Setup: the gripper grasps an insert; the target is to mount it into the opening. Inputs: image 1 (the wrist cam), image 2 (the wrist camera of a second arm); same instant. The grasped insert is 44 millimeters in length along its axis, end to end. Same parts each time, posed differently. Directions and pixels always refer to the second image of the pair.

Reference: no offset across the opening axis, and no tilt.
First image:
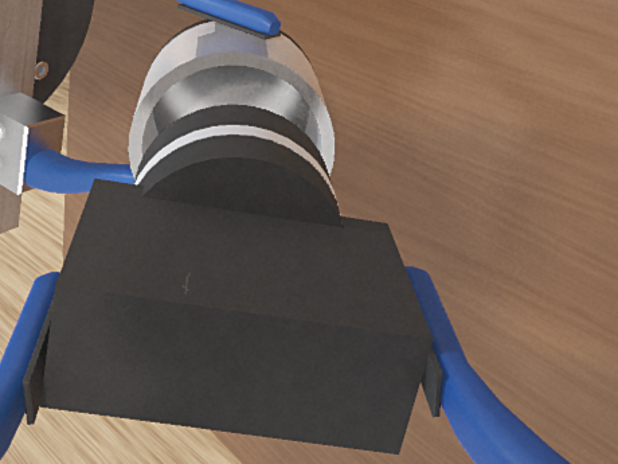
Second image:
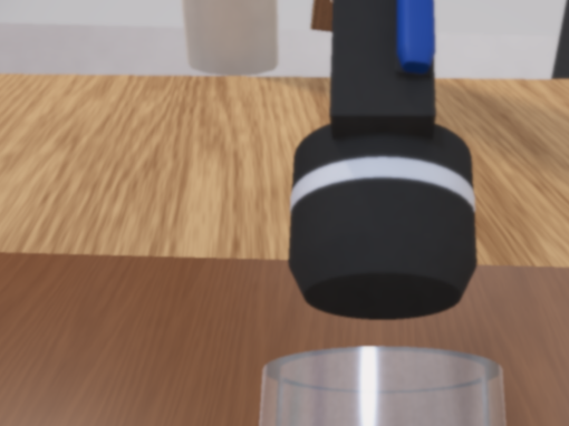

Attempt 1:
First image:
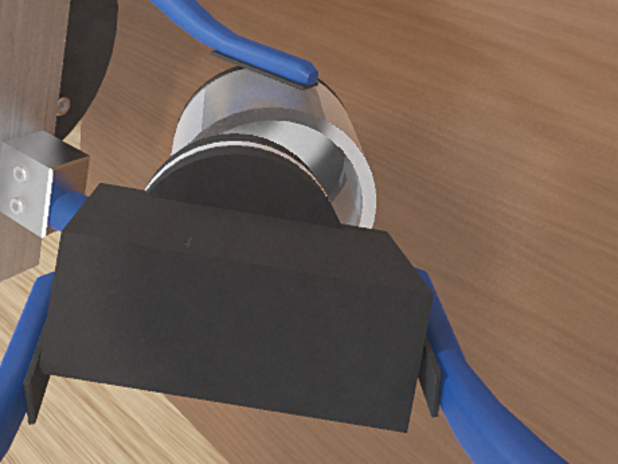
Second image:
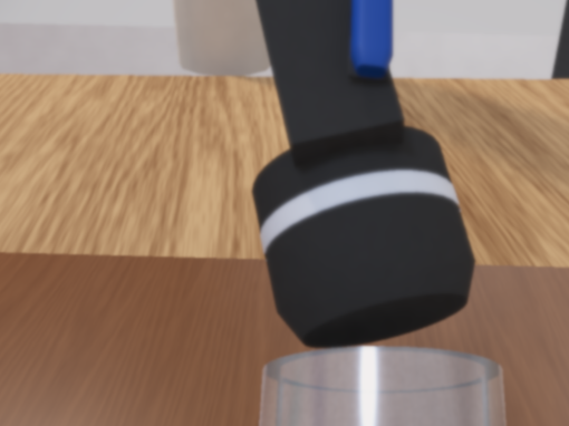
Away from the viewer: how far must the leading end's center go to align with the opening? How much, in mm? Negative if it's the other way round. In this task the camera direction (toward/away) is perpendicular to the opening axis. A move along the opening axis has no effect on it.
+6
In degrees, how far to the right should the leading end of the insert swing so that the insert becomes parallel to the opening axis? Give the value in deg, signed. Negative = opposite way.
-14
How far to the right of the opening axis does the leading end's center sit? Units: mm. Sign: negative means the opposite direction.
0
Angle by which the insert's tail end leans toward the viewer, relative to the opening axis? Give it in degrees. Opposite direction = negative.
+3
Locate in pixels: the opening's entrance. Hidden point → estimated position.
[382, 373]
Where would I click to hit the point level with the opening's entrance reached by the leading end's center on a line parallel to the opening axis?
[385, 365]
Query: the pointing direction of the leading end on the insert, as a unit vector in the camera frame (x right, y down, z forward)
[0.24, 0.93, -0.28]

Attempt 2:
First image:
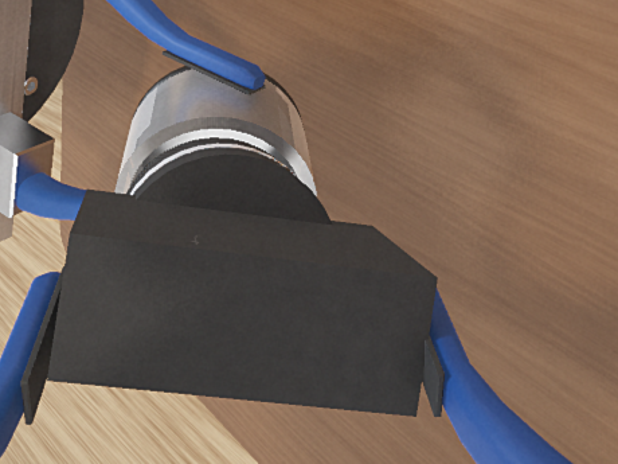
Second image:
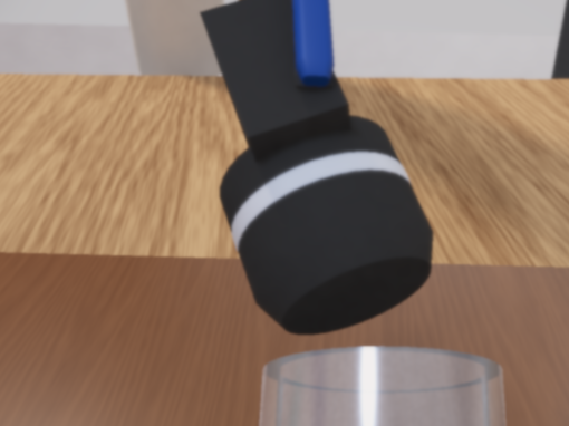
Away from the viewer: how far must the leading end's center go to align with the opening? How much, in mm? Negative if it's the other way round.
+1
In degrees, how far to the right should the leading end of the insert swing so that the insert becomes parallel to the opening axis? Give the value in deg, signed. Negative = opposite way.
-22
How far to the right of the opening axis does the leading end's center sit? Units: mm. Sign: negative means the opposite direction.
-4
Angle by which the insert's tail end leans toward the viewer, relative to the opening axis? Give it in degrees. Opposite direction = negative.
-3
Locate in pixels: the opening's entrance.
[382, 373]
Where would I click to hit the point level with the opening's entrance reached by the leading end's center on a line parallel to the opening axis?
[357, 372]
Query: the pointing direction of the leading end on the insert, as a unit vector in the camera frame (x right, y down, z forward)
[0.37, 0.86, -0.35]

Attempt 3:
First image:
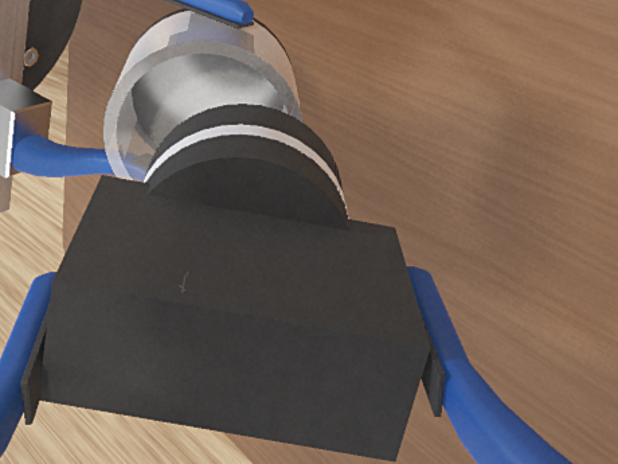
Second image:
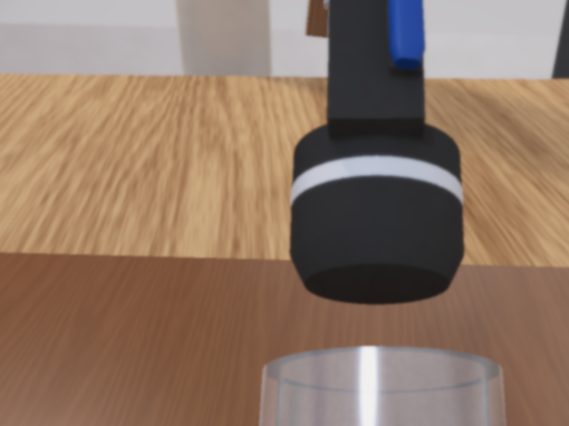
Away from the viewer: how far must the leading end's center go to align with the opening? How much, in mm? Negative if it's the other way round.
-7
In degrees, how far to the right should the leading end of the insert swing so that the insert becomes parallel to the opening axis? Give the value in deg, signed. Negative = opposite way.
0
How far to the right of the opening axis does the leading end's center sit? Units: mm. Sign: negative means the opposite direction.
-1
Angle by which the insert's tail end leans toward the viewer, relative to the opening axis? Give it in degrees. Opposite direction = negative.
+2
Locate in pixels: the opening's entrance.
[382, 373]
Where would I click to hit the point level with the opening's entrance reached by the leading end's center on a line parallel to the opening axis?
[376, 382]
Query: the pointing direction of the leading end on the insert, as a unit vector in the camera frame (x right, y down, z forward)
[0.00, 0.95, -0.30]

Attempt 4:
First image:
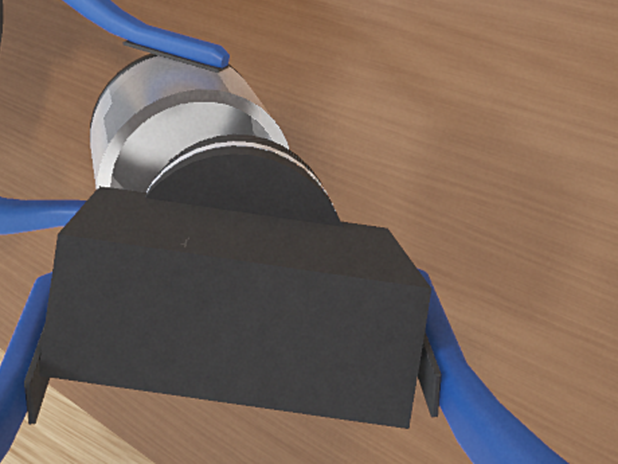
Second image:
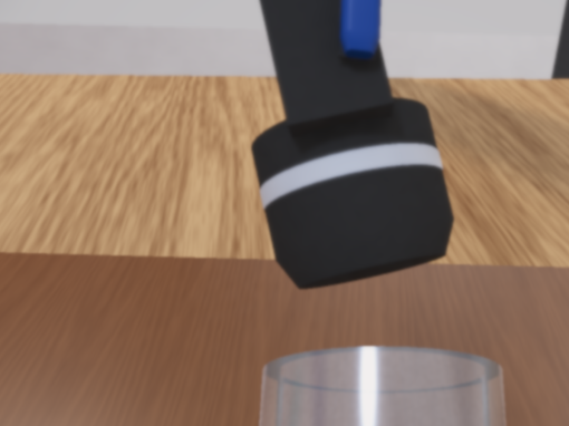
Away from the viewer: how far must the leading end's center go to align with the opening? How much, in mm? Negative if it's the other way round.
-3
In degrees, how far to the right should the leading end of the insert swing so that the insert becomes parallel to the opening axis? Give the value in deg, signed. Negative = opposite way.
-13
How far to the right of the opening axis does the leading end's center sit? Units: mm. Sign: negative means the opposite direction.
-2
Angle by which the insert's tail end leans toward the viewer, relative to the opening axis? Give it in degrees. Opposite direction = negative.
+16
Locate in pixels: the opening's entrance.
[382, 373]
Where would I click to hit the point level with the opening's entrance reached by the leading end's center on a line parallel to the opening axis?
[371, 377]
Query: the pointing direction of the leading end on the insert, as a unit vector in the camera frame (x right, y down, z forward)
[0.22, 0.97, -0.06]

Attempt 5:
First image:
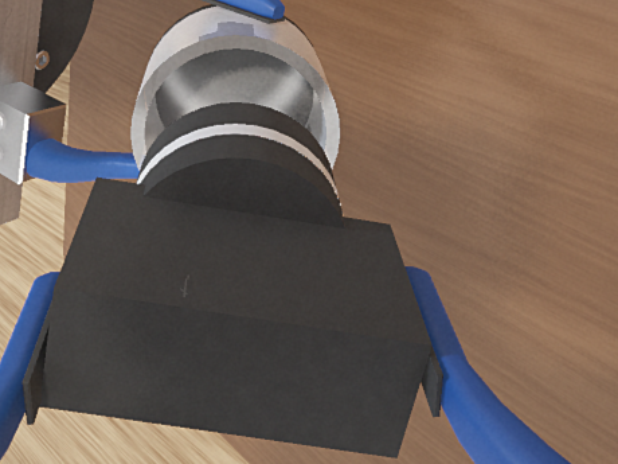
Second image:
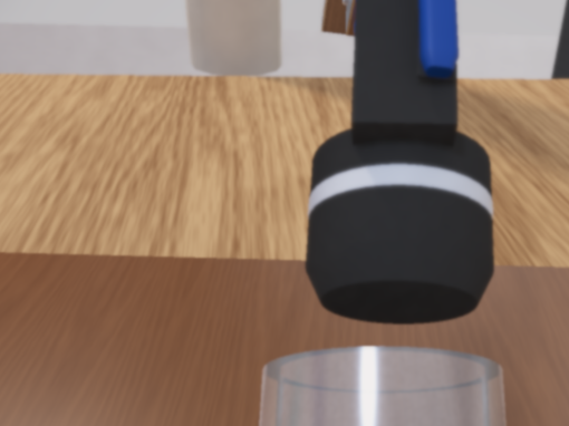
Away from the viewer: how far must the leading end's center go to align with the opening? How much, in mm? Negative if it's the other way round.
0
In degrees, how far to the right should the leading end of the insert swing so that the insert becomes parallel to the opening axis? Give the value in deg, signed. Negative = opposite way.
+1
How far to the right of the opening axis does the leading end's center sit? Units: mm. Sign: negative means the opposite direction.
+2
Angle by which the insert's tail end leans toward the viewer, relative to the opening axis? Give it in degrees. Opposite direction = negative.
+1
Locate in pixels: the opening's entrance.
[382, 373]
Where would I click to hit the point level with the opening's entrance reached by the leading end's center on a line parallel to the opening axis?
[399, 374]
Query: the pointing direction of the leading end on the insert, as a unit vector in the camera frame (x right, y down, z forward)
[-0.02, 0.95, -0.32]
